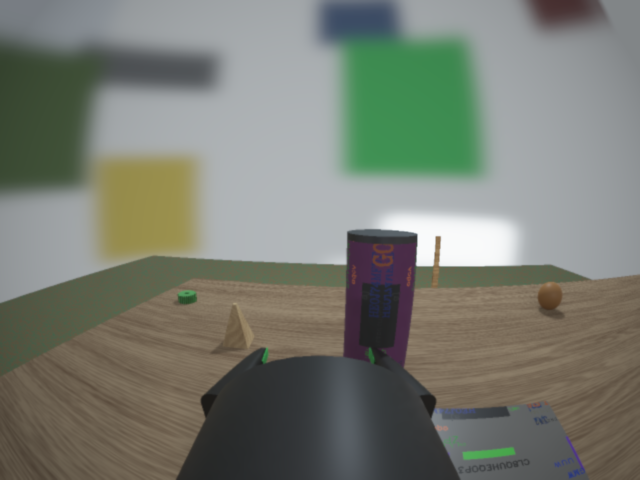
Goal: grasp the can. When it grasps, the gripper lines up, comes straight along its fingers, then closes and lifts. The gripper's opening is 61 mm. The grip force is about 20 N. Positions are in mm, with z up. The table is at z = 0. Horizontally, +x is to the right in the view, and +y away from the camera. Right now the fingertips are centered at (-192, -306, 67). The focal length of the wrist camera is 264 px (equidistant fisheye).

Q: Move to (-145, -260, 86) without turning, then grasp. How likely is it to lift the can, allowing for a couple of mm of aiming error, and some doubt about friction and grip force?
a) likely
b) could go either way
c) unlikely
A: a

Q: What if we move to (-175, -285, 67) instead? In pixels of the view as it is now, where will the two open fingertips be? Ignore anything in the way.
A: (299, 335) and (387, 334)

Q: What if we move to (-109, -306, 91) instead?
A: (408, 314) and (490, 306)
